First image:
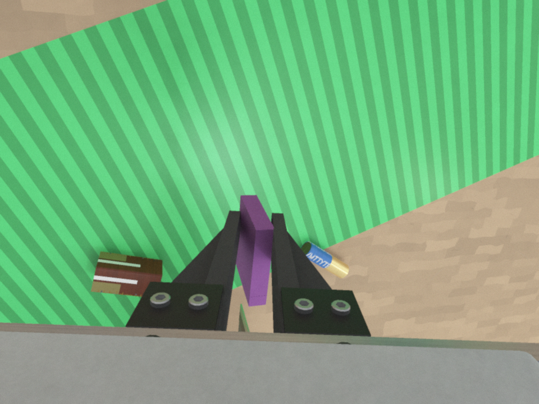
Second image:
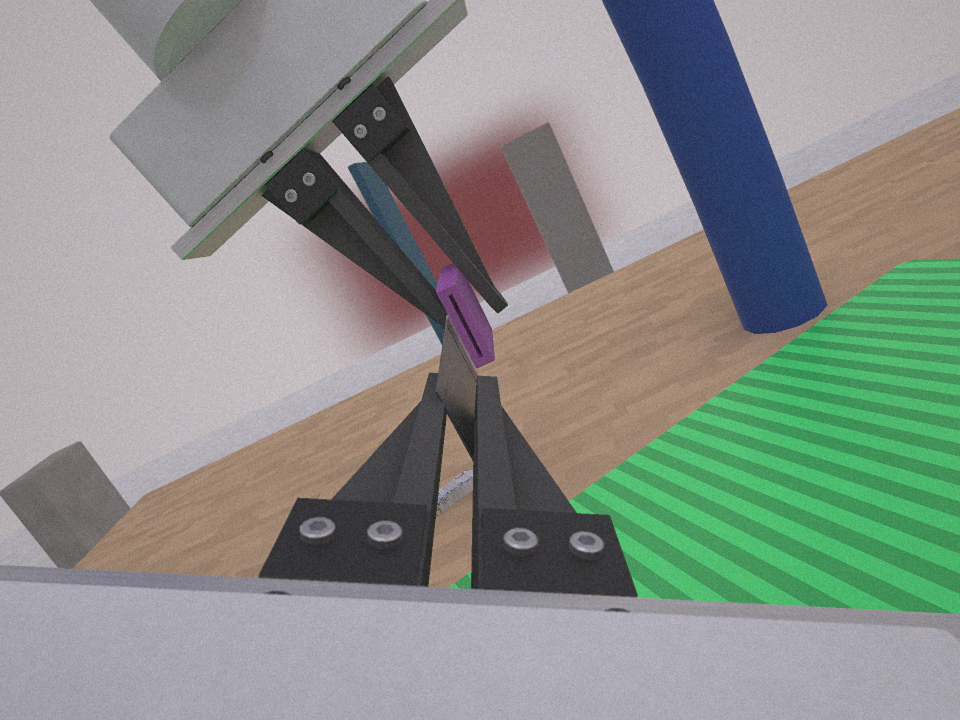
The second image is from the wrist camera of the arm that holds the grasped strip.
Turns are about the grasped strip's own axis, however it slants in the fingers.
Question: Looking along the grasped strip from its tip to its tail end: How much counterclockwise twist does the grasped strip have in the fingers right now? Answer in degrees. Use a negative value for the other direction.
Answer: -29.4
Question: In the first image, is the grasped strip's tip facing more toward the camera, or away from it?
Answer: Toward
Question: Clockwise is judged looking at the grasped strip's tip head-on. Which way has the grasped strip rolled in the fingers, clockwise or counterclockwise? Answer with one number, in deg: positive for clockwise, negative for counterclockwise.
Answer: +29.4
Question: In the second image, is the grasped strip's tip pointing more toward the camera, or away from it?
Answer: Away
